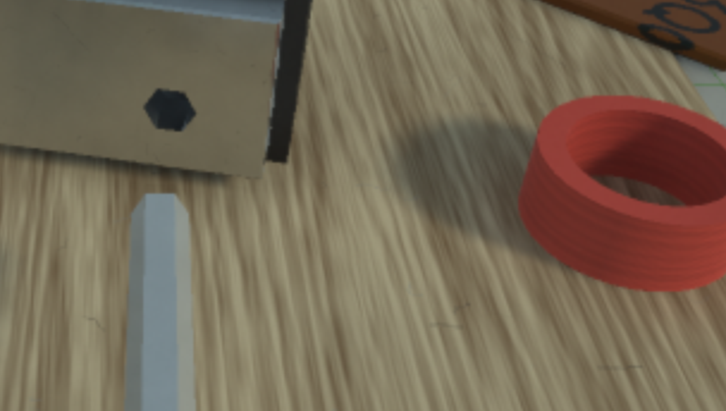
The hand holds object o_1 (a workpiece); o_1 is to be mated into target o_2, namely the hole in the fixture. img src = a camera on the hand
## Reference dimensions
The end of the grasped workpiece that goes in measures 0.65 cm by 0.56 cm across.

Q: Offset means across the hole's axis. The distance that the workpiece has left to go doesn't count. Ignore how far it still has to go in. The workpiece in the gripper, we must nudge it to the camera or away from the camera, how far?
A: Away from the camera, 4 mm.
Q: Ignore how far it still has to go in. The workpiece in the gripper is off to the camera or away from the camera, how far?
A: To the camera, 4 mm.
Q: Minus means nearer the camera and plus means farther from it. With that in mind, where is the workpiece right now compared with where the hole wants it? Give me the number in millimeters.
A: -4 mm
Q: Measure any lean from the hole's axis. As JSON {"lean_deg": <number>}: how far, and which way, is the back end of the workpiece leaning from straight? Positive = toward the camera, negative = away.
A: {"lean_deg": 6}
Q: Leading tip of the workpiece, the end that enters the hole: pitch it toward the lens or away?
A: Toward the lens
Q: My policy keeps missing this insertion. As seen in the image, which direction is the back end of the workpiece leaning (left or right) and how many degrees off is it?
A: Right, 9 degrees
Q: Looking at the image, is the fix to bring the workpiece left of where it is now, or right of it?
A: The fix is to bring it left.
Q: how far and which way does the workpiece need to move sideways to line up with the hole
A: 2 mm left
